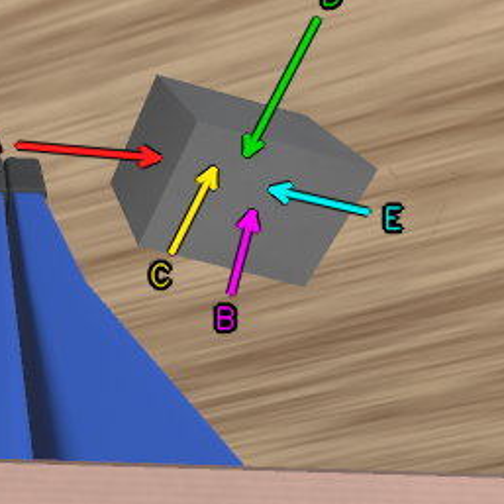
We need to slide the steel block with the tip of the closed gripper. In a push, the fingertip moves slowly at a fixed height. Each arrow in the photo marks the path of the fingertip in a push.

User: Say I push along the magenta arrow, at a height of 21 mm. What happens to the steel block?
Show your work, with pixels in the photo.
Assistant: The push goes from (231, 292) to (252, 212).
In the photo, it goes mostly up.
The center of mass is at (227, 176). Projected to the push's height, it's at (230, 179).
The push's line passes right of the center of mass.
Pushing up, right of the center of mass, turns it counterclockwise.
Answer: It slides, and turns counterclockwise by about 20° (seen from above).
